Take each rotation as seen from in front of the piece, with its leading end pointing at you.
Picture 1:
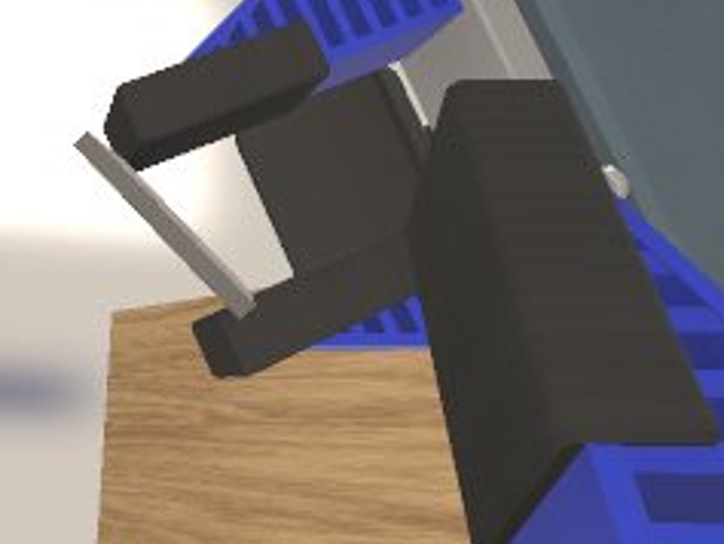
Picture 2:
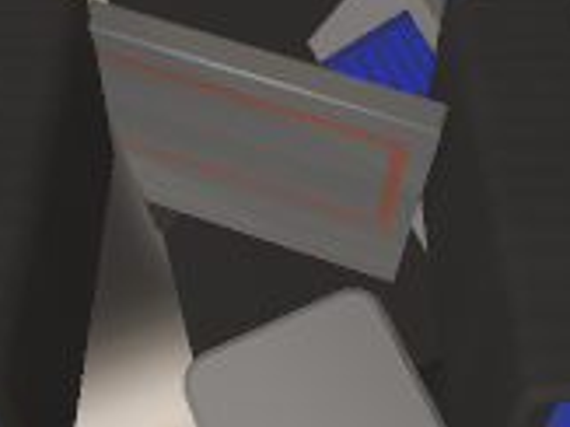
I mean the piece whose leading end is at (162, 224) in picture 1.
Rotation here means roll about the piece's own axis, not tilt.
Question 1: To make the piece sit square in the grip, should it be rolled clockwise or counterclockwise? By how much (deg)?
Clockwise, 20°

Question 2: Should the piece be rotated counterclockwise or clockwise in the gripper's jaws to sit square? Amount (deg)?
Clockwise, 20°

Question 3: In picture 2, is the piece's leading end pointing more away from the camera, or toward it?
Away
